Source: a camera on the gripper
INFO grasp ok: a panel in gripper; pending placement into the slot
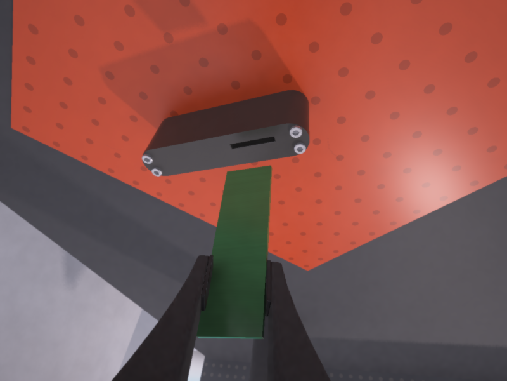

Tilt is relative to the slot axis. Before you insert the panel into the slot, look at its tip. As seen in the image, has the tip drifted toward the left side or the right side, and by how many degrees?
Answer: The left side, 3.1 degrees

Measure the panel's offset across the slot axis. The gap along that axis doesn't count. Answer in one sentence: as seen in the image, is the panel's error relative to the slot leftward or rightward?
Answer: Its error is rightward.

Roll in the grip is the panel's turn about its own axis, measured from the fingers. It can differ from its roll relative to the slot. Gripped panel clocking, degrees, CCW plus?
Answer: +20.5°

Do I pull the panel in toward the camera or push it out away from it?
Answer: Pull it in toward the camera, 4.9 mm.

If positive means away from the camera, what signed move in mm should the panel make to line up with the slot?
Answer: -4.9 mm

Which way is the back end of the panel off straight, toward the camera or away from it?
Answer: Away from the camera, by 2.3°.
